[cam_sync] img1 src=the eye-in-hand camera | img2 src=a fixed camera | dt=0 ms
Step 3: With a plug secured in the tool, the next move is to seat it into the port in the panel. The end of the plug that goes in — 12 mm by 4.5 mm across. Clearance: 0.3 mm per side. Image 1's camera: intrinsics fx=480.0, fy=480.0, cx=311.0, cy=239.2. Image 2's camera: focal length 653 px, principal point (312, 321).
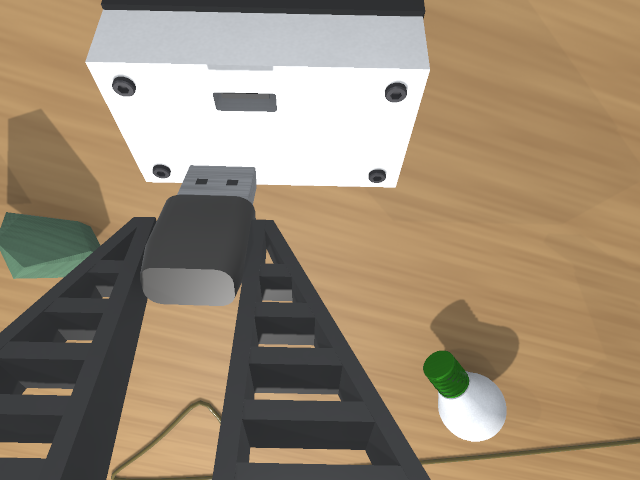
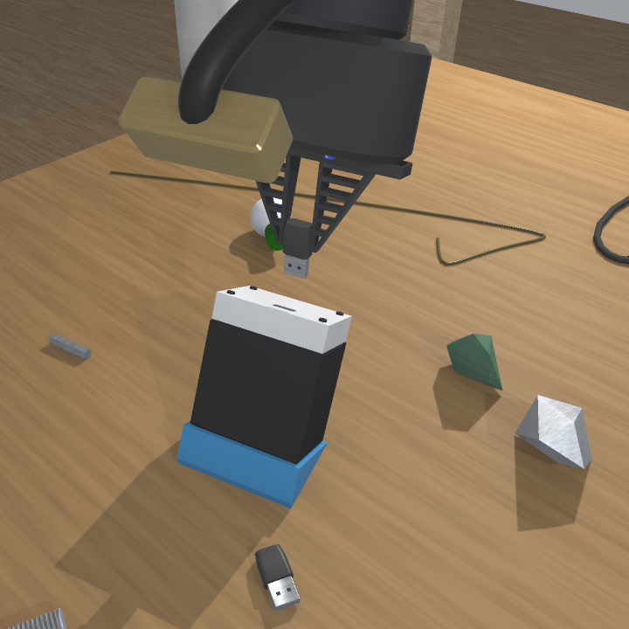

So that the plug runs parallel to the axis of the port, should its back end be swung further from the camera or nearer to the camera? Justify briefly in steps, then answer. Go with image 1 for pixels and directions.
If it were straight, the plug would be seen about 55° from end-on
It's seen about 33° from end-on
Its back end leans 55 - 33 = 22° nearer to the camera, so its tip points further from the camera
Answer: further
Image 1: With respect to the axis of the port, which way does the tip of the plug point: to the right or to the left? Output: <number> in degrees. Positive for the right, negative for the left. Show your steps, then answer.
Tip at (223, 176)
20 mm back along its center line: (201, 245)
If it were straight, that would be at (211, 275)
The difference has a component of 11.9 px to the left
At about 6.46 px/mm, that's 11.9 / 6.46 = 1.8 mm
Its back end leans asin(1.8 / 20) = 5° that way, so its tip points to the right
Answer: 5
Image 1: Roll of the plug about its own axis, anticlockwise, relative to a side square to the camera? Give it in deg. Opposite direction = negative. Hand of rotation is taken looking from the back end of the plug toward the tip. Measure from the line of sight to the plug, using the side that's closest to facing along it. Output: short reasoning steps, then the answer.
Across its tip, its midline runs from (191, 175) to (256, 177)
Square to the camera, that would run from (191, 165) to (254, 186)
So it's rolled about 20° anticlockwise
Answer: 20
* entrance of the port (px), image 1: (245, 102)
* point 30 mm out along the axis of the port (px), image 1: (231, 230)
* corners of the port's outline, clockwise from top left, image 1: (212, 92), (275, 93), (277, 111), (216, 110)
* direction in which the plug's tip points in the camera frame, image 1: [0.03, -0.63, 0.78]
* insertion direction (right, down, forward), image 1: [0.02, -0.88, 0.47]
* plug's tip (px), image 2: (295, 274)
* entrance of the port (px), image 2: (284, 307)
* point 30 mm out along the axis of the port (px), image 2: (296, 251)
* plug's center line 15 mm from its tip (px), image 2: (297, 248)
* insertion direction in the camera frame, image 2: [-0.22, 0.95, 0.22]
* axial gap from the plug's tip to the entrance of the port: 18.8 mm
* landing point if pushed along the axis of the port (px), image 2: (288, 309)
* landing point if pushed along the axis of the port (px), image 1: (233, 100)
